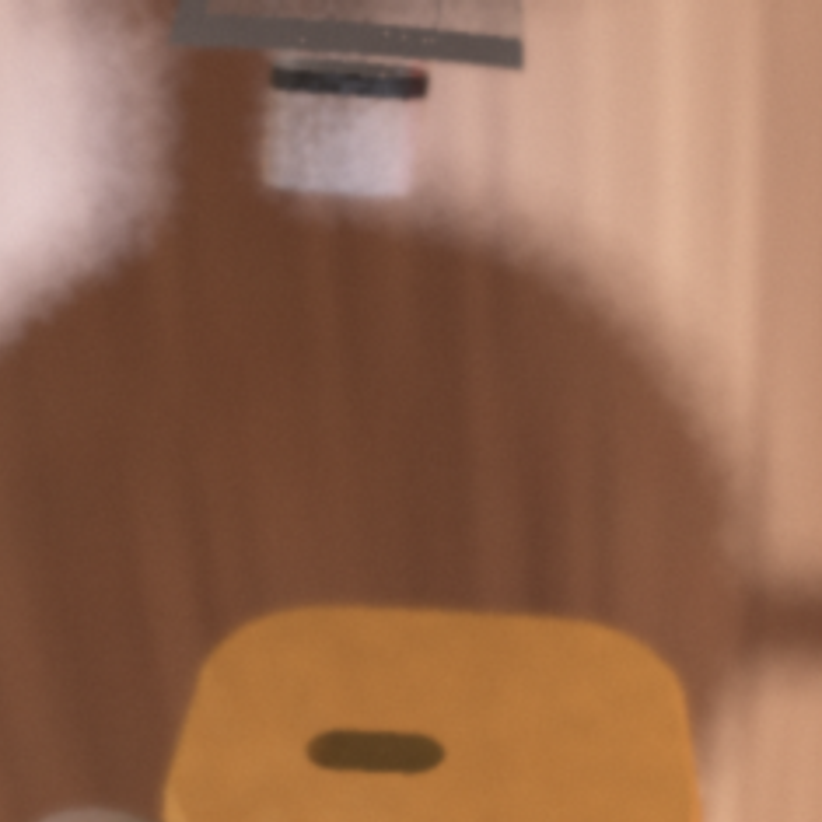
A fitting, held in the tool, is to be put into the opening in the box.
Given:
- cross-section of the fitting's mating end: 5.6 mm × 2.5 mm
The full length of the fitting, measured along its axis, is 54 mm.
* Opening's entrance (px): (375, 751)
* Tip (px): (338, 184)
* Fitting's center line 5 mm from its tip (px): (352, 54)
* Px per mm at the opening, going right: 22.2
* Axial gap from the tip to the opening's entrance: 25.6 mm
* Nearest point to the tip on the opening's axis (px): (395, 185)
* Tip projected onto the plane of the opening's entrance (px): (329, 750)
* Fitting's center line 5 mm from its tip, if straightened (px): (344, 53)
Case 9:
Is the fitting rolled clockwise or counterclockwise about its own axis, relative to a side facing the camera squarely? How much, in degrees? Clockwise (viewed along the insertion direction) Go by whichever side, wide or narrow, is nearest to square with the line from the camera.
Clockwise, 4°
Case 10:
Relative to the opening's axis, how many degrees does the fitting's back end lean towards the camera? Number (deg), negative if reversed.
+2
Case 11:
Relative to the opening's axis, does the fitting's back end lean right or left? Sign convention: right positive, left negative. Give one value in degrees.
+3
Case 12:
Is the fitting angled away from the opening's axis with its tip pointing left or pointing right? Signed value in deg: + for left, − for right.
+3
